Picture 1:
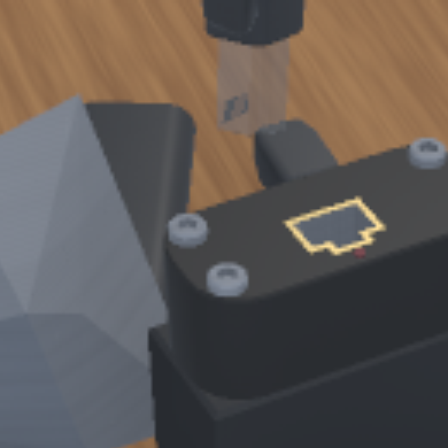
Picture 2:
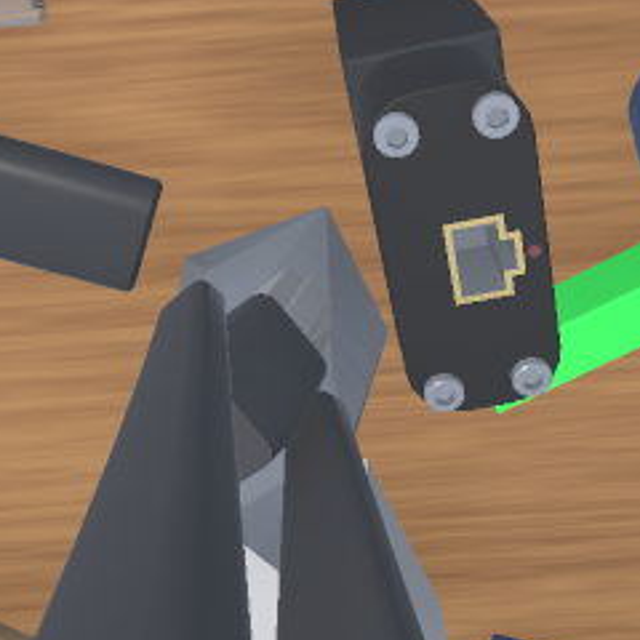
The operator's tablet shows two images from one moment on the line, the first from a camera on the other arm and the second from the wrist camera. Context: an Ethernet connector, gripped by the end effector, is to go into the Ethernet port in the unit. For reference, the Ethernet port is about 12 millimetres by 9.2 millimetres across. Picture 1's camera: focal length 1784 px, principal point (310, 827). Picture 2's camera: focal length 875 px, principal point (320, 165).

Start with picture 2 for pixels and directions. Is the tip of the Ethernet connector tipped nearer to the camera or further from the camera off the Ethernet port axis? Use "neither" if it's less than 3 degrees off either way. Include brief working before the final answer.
Tip at (297, 305)
20 mm back along its center line: (257, 367)
If it were straight, that would be at (296, 386)
The difference has a component of 21.4 px nearer to the camera
At about 6.35 px/mm, that's 21.4 / 6.35 = 3.4 mm
Its rear end leans asin(3.4 / 20) = 10° that way, so its tip points further from the camera
Answer: further

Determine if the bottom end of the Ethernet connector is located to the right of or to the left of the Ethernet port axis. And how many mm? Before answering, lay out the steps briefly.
Tip at (297, 305), Ethernet port at (479, 260)
Gap along the axis ≈ 2.0 mm
Pushed straight in, it lands at (297, 299)
Its miss has a component of 185.4 px to the left
Scale that way ≈ 6.49 px/mm
Offset = 185.4 / 6.49 = 28.6 mm
Answer: 28.6 mm left

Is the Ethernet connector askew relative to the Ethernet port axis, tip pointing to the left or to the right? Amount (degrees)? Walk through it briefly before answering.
Tip at (297, 305)
20 mm back along its center line: (257, 367)
If it were straight, that would be at (296, 386)
The difference has a component of 35.2 px to the left
At about 7.52 px/mm, that's 35.2 / 7.52 = 4.7 mm
Its rear end leans asin(4.7 / 20) = 14° that way, so its tip points to the right
Answer: 14 degrees right

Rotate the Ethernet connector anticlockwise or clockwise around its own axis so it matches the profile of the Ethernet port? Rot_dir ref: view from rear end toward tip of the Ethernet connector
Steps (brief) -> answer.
Across its tip, its midline runs from (273, 276) to (321, 334)
Matched to the Ethernet port, that would run from (290, 270) to (304, 340)
So it's rolled about 30° anticlockwise
Answer: clockwise
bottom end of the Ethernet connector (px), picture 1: (251, 125)
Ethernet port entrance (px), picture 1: (334, 225)
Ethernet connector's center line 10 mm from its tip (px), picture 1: (253, 64)
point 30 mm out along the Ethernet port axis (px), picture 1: (339, 57)
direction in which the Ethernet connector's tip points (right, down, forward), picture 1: [-0.06, 0.78, 0.62]
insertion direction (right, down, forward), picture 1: [-0.01, 0.57, 0.82]
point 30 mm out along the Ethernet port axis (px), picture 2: (524, 379)
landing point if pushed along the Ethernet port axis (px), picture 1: (251, 135)

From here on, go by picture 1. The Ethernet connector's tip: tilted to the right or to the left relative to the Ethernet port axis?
left
